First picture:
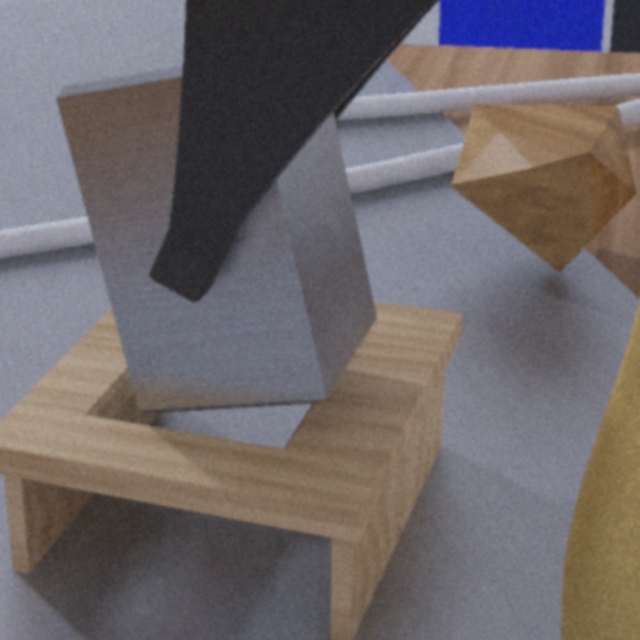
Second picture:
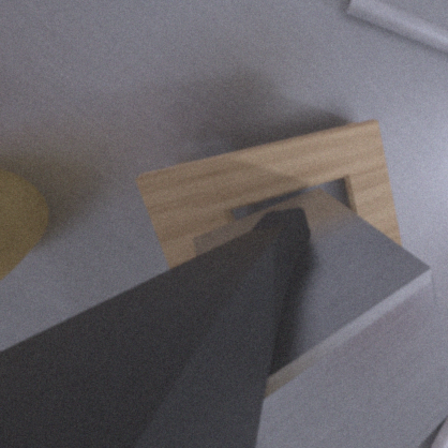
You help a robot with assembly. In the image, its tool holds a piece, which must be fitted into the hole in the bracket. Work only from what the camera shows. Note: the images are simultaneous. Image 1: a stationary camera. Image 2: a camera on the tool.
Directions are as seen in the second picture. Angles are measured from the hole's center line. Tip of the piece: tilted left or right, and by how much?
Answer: Left by 13°
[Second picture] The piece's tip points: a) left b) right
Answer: a
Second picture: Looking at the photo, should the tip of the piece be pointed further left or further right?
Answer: It should be pointed further right.
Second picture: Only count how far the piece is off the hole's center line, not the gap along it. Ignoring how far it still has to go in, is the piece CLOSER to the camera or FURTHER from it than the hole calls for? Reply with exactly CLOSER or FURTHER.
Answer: FURTHER
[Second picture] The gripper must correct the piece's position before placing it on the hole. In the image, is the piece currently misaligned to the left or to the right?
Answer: To the left
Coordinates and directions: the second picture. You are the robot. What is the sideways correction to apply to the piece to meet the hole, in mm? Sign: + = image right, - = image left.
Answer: +7.4 mm
